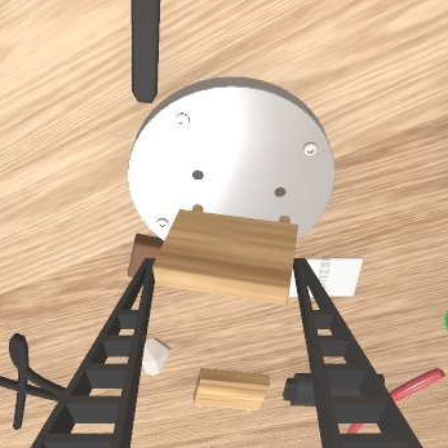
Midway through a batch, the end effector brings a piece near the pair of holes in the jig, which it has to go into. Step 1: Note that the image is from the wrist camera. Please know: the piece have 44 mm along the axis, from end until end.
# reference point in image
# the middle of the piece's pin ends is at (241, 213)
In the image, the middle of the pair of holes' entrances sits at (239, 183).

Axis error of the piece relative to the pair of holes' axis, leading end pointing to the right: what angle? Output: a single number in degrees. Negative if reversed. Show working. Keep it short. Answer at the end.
Leading end at (241, 213)
30 mm back along its center line: (227, 260)
If it were straight, that would be at (243, 261)
The difference has a component of 16.1 px to the left
At about 2.6 px/mm, that's 16.1 / 2.6 = 6.2 mm
Its tail end leans asin(6.2 / 30) = 12° that way, so its leading end points to the right
Answer: 12
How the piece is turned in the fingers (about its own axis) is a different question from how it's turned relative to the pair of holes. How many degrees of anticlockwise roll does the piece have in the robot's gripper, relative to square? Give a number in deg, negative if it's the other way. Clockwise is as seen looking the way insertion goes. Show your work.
Across its leading end, its midline runs from (193, 207) to (290, 219)
Square in the fingers, that would run from (193, 207) to (290, 219)
So it's rolled about 0°
Answer: 0
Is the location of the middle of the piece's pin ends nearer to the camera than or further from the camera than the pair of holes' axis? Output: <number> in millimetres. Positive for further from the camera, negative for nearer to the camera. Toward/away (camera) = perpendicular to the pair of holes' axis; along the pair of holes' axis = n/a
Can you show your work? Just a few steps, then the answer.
Leading end at (241, 213), pair of holes at (239, 183)
Gap along the axis ≈ 13.7 mm
Pushed straight in, it lands at (240, 195)
Its miss has a component of 11.2 px further from the camera
Scale that way ≈ 1.84 px/mm
Offset = 11.2 / 1.84 = 6.1 mm
Answer: 6.1
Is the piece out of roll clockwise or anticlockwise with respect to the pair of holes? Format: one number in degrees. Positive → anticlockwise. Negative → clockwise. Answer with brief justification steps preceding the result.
Across its leading end, its midline runs from (193, 207) to (290, 219)
Matched to the pair of holes, that would run from (194, 198) to (287, 228)
So it's rolled about 14° anticlockwise
Answer: 14
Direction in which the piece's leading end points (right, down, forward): [0.21, -0.67, 0.72]
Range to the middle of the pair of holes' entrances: 20.1 cm
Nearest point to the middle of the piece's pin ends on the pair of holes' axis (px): (240, 202)
